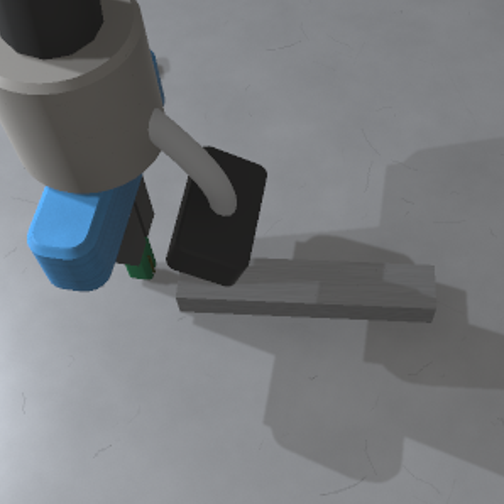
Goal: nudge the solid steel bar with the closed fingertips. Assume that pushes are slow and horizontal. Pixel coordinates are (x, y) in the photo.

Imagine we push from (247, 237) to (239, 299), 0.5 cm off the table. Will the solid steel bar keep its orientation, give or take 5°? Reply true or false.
false
